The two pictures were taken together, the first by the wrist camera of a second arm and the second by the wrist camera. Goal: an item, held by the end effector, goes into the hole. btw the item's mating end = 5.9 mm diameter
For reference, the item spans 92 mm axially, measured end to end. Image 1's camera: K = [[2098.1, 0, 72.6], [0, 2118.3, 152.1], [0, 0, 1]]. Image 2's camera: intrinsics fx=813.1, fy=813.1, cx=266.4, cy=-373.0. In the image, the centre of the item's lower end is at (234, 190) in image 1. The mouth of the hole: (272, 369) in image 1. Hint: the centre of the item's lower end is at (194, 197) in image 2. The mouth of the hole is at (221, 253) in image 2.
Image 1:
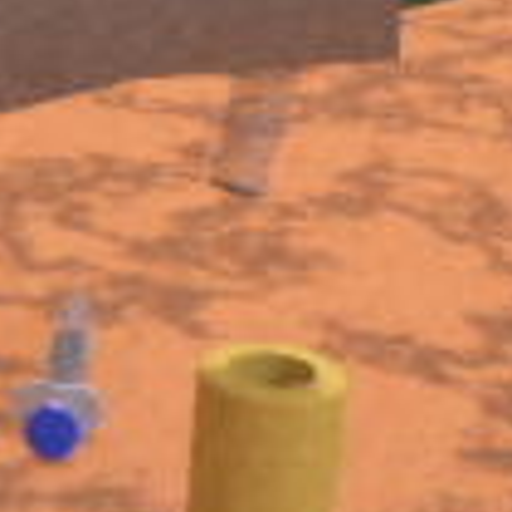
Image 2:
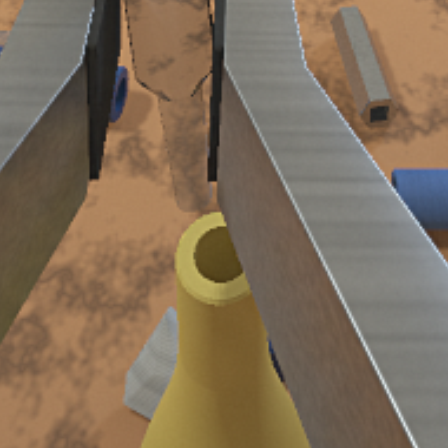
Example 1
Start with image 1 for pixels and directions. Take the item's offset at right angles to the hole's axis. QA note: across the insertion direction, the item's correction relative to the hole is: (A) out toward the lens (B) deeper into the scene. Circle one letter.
A
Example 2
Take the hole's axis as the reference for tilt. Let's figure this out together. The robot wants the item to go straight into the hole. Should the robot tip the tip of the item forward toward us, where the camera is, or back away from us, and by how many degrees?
Back away from us, 9 degrees.
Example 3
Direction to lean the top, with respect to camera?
Toward the camera.
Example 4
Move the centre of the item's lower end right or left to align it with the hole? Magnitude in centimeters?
0.44 cm right
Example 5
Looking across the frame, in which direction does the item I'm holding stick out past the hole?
To the left.
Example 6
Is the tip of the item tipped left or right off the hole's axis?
left
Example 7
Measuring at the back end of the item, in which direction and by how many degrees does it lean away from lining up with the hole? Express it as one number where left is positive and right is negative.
-10°
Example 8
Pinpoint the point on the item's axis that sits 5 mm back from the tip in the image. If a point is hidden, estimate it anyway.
(249, 132)
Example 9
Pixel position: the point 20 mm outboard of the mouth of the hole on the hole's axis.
(291, 143)
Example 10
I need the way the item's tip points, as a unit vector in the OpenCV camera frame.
[-0.24, 0.96, 0.14]
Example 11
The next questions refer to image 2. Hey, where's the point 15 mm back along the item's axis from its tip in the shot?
(179, 88)
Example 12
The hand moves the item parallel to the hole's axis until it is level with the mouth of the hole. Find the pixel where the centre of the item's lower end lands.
(196, 282)
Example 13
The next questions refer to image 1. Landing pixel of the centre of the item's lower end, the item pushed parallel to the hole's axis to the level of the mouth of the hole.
(222, 354)
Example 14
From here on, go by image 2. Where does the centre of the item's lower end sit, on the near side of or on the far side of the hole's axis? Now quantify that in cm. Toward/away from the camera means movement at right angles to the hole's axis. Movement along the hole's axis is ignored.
0.37 cm to the near side
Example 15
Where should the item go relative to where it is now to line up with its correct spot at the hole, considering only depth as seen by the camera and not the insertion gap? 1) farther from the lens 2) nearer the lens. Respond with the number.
1
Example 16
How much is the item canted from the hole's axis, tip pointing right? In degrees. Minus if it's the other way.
+6
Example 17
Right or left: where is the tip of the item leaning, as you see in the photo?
right
